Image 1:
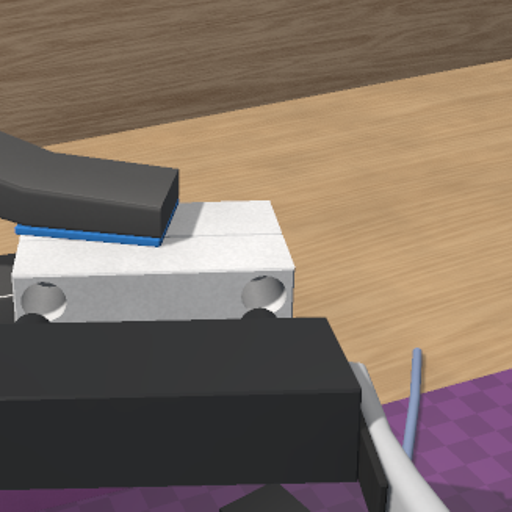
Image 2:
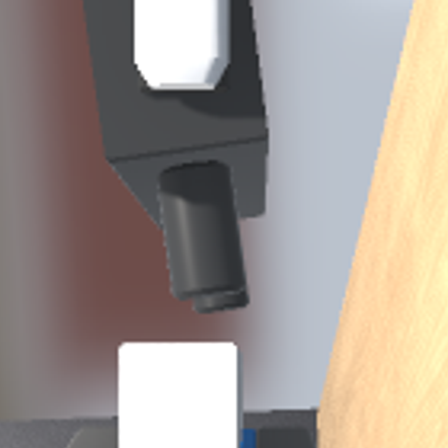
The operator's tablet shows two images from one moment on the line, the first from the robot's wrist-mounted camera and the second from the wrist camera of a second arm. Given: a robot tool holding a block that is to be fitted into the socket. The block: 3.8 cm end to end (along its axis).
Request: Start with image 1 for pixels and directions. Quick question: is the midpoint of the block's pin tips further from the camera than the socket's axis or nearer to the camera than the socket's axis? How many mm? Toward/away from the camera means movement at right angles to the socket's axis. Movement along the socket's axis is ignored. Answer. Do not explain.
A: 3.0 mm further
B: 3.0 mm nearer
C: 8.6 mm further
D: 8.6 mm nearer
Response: A
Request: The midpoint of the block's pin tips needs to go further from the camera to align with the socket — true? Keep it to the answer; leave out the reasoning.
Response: no
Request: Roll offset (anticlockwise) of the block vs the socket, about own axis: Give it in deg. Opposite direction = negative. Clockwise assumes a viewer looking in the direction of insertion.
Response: 0
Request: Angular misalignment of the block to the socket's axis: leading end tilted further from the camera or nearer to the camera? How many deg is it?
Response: further, 8°
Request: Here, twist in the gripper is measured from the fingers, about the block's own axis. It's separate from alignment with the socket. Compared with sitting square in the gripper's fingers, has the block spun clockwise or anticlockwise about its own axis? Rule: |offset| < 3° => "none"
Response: none
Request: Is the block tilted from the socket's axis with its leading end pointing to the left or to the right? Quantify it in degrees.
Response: 0°
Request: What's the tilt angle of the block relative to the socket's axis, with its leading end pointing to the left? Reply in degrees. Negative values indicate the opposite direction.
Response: 0
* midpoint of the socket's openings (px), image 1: (154, 298)
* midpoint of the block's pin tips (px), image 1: (146, 327)
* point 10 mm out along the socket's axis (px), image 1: (156, 327)
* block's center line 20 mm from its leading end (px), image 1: (147, 380)
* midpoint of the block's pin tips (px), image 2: (217, 304)
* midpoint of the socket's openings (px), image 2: (193, 349)
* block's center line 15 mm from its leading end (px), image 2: (200, 178)
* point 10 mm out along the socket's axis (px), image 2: (192, 266)
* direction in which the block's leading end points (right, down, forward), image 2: [0.14, 0.99, 0.07]
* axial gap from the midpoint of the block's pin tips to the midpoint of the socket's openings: 5.3 mm
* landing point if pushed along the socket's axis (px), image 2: (217, 348)
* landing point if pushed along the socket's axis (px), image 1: (145, 312)
